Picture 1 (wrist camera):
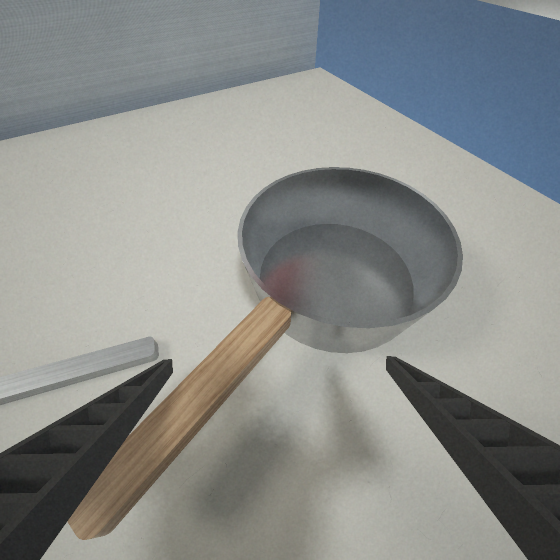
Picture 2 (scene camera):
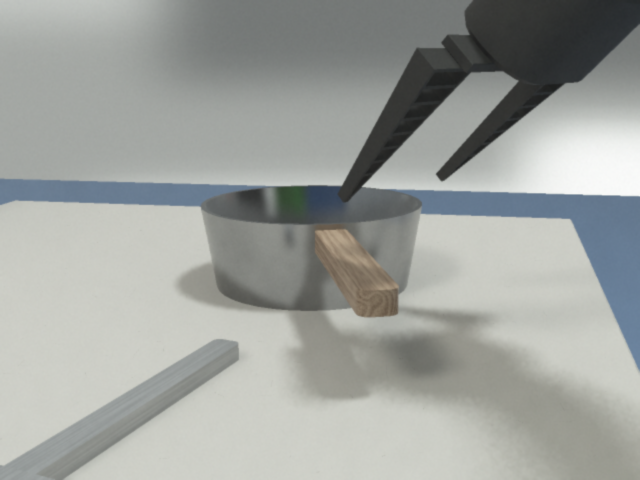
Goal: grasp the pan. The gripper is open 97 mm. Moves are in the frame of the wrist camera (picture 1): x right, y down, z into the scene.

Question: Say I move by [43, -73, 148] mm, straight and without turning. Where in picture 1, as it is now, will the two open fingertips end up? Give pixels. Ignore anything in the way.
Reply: [274, 244] and [375, 243]

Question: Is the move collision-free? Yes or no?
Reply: No

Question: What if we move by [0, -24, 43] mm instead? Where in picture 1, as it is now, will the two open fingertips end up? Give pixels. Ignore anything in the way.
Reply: [198, 305] and [360, 303]

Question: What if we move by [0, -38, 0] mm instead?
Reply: [172, 281] and [386, 279]

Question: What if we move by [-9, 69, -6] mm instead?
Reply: [147, 527] and [370, 523]

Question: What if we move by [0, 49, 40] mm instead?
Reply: [197, 430] and [361, 427]
